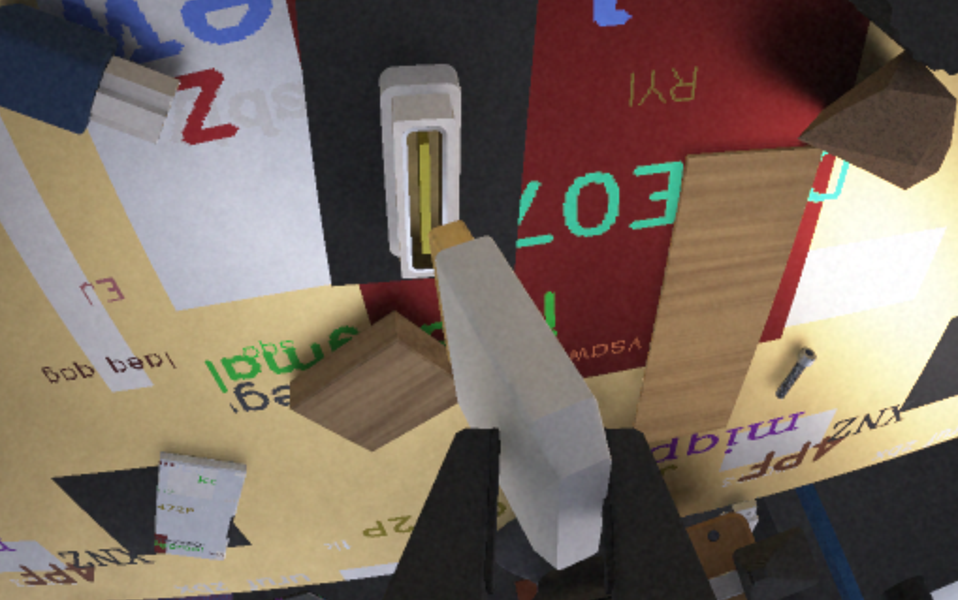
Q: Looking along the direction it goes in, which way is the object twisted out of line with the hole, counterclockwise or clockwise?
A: It's twisted 5.3° counterclockwise out of line.
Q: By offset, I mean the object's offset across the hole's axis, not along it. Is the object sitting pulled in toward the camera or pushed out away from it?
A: Pushed out away from the camera, 3.1 mm.
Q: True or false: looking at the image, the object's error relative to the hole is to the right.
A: True
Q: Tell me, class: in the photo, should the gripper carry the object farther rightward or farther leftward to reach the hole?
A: It should carry it farther leftward.
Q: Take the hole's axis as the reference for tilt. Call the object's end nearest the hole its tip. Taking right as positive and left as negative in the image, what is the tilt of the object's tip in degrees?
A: -14.2°
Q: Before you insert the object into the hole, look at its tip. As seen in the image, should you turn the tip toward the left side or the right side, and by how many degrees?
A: The right side, 14.2 degrees
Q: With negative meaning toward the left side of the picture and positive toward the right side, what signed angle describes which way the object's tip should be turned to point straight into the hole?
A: +14.2°
